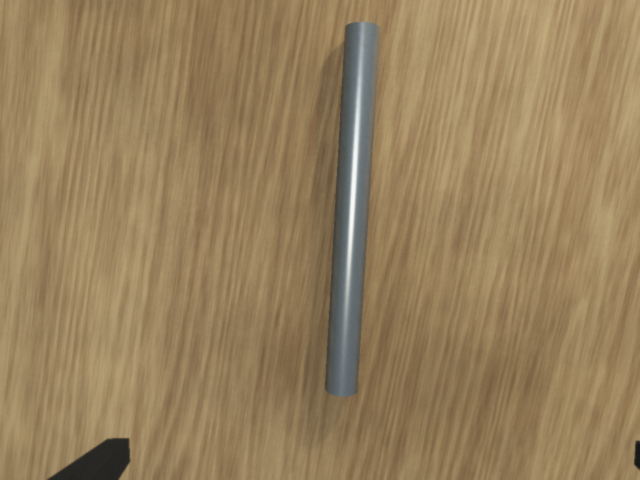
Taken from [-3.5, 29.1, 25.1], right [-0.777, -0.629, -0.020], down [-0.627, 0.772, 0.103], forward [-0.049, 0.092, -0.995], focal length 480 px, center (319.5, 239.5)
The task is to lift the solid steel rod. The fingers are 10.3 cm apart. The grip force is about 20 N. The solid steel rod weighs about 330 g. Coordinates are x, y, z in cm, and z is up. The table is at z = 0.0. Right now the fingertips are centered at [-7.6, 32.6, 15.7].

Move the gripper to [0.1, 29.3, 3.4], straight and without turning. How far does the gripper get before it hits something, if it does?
All the way

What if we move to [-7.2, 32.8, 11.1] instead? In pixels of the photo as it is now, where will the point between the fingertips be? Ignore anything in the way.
[347, 365]

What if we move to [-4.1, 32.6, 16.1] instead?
[239, 350]
